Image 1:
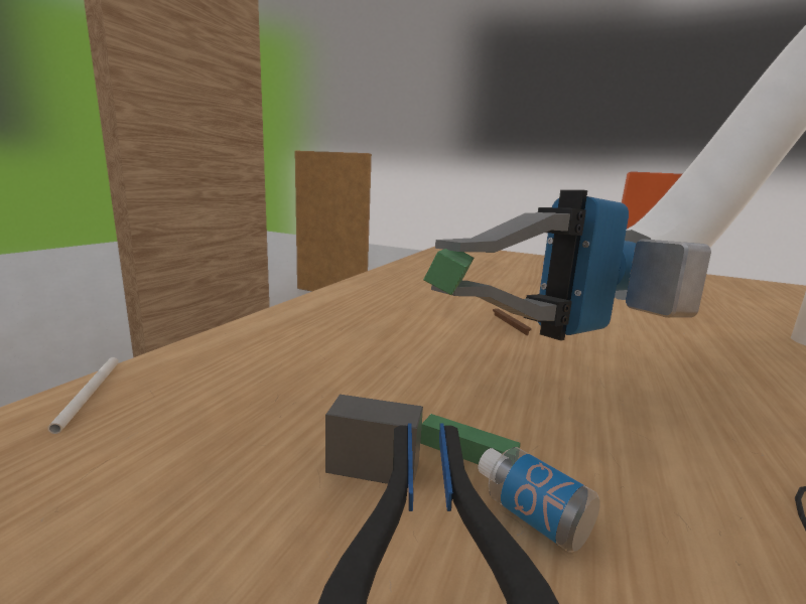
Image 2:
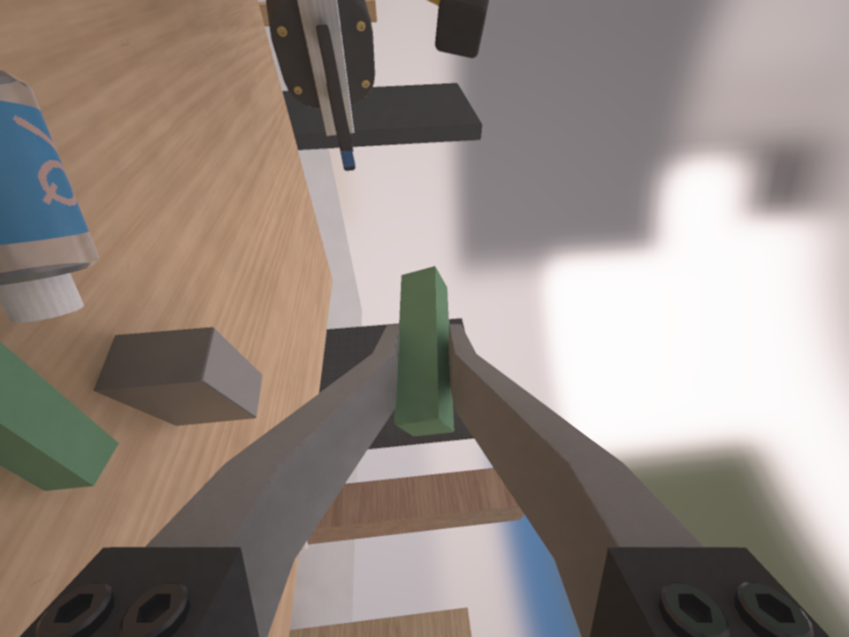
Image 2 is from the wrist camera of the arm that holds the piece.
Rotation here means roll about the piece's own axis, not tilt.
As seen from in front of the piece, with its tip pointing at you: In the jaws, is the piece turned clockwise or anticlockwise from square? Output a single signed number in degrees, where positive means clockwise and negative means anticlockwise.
22
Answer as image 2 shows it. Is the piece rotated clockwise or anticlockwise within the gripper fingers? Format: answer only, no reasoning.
anticlockwise
